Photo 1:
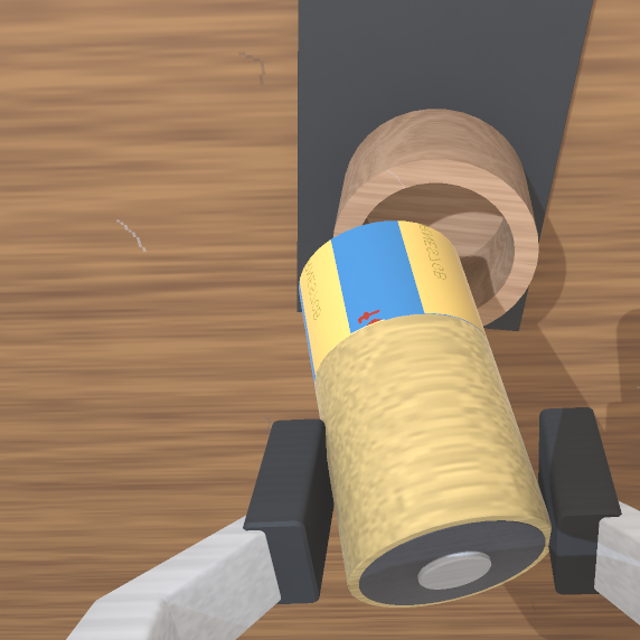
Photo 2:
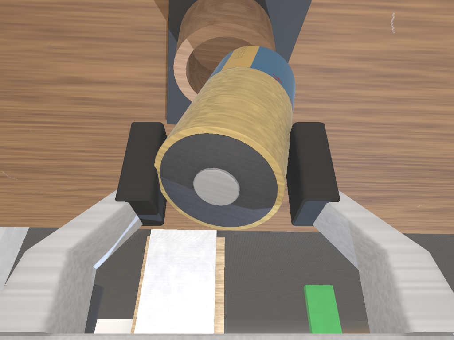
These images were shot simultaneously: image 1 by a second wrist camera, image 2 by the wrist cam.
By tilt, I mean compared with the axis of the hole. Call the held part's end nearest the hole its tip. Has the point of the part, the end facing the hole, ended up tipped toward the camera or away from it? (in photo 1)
Toward the camera
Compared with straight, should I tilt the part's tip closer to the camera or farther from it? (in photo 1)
Farther from the camera.
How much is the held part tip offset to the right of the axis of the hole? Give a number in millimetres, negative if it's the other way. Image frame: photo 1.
-11.1
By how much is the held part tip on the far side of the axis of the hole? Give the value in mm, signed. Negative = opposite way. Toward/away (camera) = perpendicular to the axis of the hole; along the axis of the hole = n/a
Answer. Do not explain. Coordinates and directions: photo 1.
1.2
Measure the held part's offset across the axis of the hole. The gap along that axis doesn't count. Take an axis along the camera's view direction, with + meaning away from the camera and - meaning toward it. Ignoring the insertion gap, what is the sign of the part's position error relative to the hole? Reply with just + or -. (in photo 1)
+
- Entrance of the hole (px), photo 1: (435, 255)
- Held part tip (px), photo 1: (380, 280)
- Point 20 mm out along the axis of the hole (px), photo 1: (435, 310)
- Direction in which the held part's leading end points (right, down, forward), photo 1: [-0.22, -0.77, 0.60]
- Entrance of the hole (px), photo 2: (225, 74)
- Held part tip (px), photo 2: (253, 87)
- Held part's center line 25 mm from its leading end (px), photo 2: (242, 117)
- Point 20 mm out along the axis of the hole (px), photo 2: (225, 106)
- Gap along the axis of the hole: 8.7 mm
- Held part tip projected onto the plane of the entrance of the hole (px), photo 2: (252, 74)
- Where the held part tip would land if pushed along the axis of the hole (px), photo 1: (382, 257)
